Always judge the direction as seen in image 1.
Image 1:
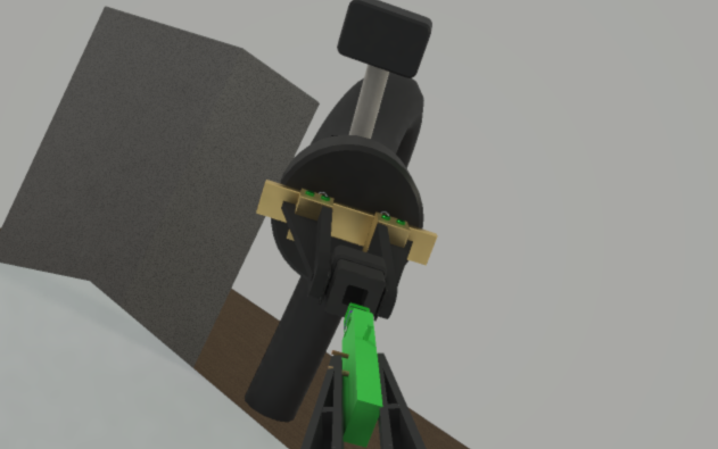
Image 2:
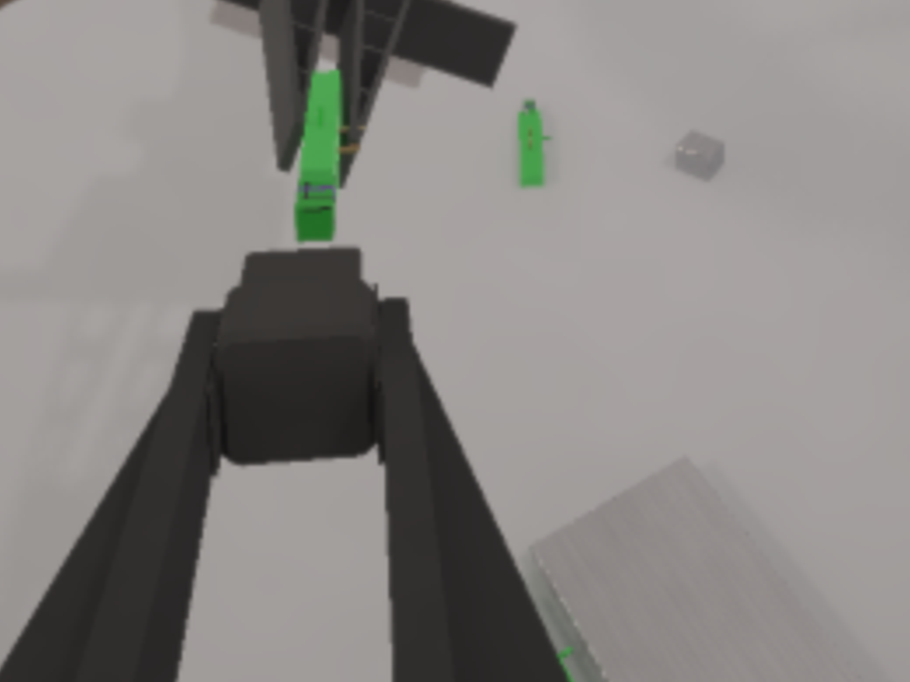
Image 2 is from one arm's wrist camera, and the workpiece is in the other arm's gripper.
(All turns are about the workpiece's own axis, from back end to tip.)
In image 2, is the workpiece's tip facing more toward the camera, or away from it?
toward
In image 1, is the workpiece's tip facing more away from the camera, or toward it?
away
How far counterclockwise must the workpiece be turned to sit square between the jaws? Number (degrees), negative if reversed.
+21
